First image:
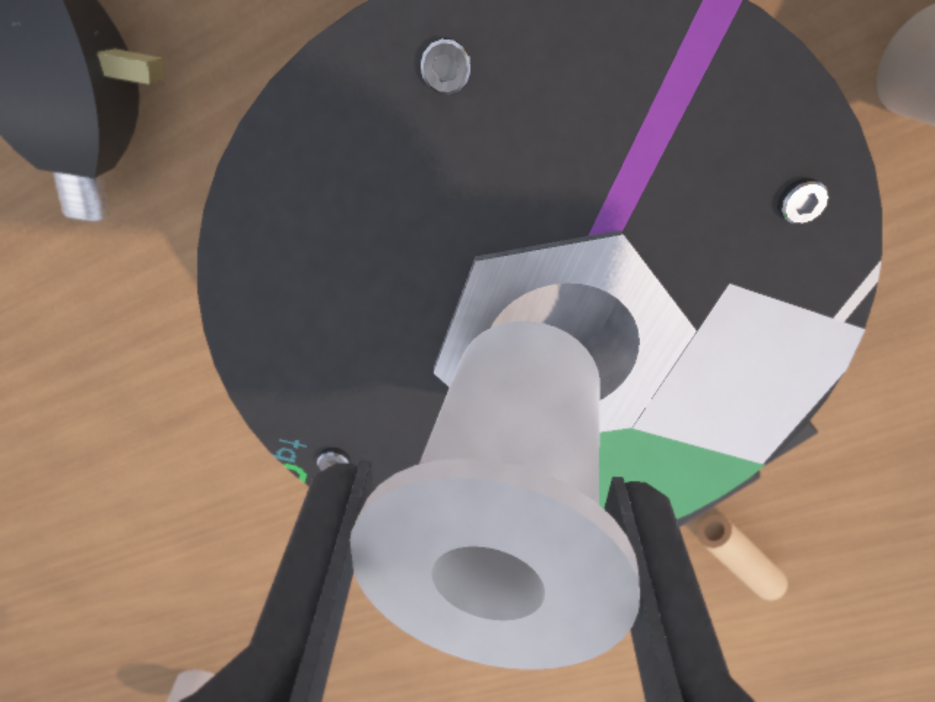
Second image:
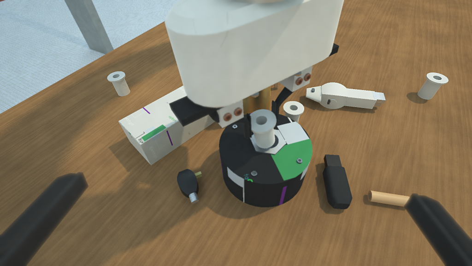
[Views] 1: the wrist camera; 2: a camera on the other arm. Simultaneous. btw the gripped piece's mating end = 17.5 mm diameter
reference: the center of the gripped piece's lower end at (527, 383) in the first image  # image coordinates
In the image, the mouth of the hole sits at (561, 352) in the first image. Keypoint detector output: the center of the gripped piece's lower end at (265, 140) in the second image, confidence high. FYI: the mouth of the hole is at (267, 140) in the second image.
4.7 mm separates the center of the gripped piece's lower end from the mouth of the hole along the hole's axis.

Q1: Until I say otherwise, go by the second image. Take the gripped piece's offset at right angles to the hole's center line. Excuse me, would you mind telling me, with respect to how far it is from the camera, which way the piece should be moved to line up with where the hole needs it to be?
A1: Farther from the camera
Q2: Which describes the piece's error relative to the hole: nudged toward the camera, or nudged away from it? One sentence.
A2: It's nudged toward the camera.
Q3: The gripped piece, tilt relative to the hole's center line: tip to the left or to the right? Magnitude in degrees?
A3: Right, 9.1°
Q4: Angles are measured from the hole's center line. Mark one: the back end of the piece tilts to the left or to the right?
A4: left
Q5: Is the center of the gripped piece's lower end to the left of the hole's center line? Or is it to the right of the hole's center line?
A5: Left
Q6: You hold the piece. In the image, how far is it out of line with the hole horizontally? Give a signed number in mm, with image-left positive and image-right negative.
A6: +2.4 mm
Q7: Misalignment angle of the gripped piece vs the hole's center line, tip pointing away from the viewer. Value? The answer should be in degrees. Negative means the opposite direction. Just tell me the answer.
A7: 7.1
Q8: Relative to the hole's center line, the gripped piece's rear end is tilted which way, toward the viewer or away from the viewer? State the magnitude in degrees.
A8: Toward, 7.1°
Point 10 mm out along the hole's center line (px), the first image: (573, 401)
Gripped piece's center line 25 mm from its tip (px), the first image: (494, 549)
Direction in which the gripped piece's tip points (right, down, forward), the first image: [0.20, -0.52, 0.83]
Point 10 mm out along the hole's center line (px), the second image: (268, 132)
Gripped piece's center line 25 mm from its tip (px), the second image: (261, 123)
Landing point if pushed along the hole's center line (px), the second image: (264, 143)
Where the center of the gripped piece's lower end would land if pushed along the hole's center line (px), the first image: (524, 361)
